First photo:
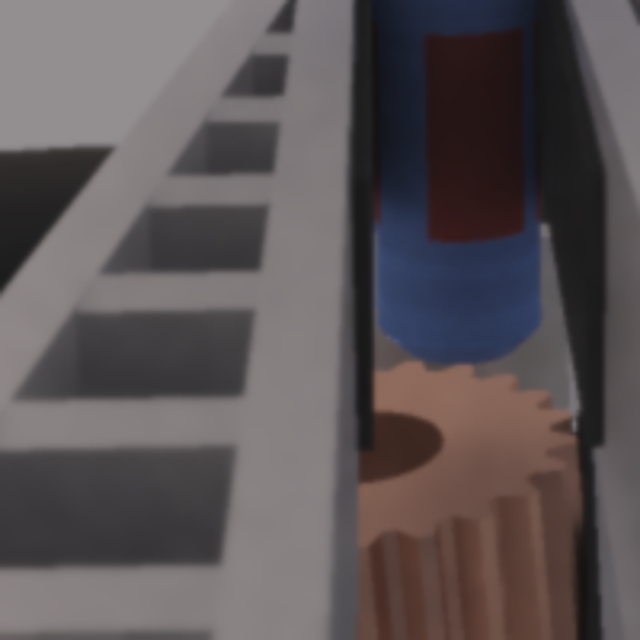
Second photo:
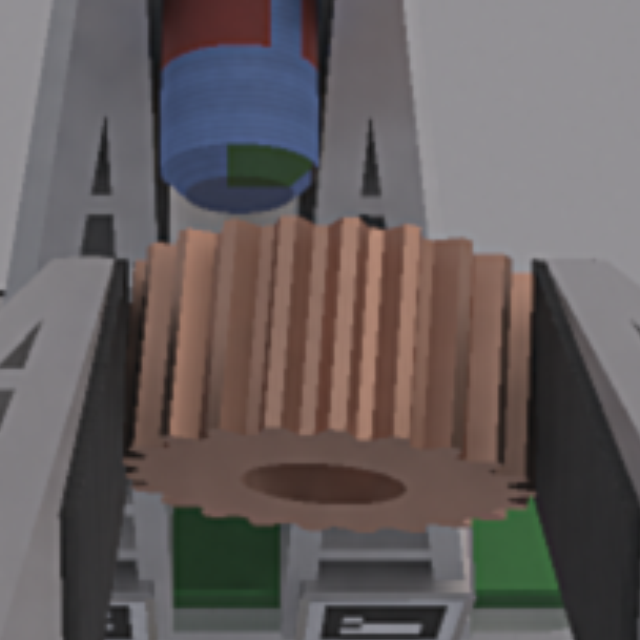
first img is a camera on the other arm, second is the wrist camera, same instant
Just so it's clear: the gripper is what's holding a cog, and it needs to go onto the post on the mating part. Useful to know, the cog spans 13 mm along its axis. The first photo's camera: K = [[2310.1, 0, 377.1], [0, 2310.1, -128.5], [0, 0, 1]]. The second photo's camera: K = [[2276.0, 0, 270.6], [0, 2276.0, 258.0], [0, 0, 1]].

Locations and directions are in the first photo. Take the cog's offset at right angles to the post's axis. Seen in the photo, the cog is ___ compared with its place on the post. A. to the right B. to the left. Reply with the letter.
B
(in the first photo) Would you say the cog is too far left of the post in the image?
Yes
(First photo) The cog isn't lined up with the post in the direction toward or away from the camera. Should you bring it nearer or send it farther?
Farther
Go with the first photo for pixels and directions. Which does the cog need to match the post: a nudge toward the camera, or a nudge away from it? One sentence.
It needs a nudge away from the camera.
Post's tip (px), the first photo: (459, 343)
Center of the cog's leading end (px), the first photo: (358, 447)
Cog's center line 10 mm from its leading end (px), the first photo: (375, 605)
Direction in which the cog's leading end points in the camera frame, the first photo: [-0.10, -0.98, -0.17]
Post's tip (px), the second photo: (239, 195)
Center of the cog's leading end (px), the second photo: (336, 288)
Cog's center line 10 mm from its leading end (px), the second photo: (326, 443)
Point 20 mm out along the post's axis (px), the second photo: (240, 514)
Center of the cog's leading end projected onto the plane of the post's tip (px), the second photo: (335, 213)
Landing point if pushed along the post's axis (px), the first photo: (356, 365)
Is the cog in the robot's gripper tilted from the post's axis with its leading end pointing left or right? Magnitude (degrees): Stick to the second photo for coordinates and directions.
Right, 4.5°
